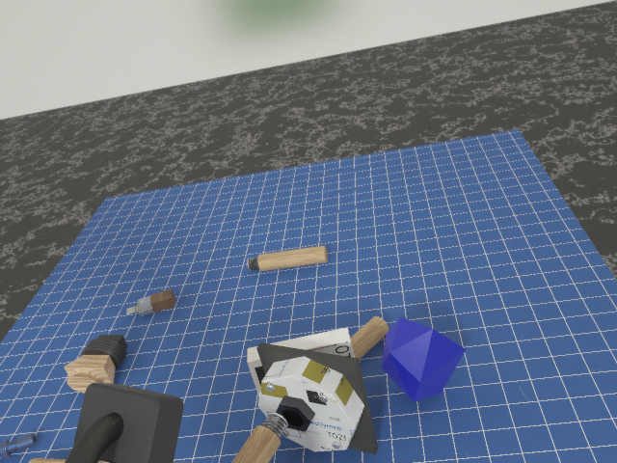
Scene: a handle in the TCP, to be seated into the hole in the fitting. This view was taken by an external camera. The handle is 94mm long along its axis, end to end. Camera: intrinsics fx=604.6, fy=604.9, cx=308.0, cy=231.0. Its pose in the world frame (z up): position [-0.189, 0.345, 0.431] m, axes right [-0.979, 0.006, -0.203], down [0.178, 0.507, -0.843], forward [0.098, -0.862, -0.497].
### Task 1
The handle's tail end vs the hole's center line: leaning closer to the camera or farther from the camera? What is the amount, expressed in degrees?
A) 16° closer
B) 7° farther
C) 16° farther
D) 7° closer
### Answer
B

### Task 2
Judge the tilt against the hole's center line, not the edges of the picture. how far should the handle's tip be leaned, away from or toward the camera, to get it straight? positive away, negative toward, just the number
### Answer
+7°

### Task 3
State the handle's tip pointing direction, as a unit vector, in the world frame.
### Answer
[-0.52, -0.85, 0.07]

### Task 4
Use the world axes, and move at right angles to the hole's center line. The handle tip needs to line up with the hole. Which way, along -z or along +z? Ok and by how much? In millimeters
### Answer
12.5 mm -z

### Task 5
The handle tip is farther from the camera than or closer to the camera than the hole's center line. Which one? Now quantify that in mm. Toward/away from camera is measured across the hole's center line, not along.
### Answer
9.7 mm closer

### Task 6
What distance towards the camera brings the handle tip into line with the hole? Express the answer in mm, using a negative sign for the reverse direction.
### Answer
-9.7

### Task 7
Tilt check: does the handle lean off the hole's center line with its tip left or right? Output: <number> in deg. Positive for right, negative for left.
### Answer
+3

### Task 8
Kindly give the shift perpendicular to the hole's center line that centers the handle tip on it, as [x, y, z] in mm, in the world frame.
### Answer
[-1.4, 0.7, -12.5]

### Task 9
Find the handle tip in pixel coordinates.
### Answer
(278, 419)

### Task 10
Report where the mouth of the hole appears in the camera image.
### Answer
(292, 418)

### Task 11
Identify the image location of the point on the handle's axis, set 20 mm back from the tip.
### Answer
(263, 442)

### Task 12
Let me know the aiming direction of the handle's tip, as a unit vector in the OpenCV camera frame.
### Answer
[0.49, -0.58, 0.65]

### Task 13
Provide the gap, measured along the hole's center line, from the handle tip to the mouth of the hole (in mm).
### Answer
12.8

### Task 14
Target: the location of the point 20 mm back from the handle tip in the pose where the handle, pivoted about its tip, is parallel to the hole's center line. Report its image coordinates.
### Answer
(265, 441)

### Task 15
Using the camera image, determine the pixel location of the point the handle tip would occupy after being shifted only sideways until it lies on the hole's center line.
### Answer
(284, 431)

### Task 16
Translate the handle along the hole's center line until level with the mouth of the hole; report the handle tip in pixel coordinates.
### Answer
(286, 405)
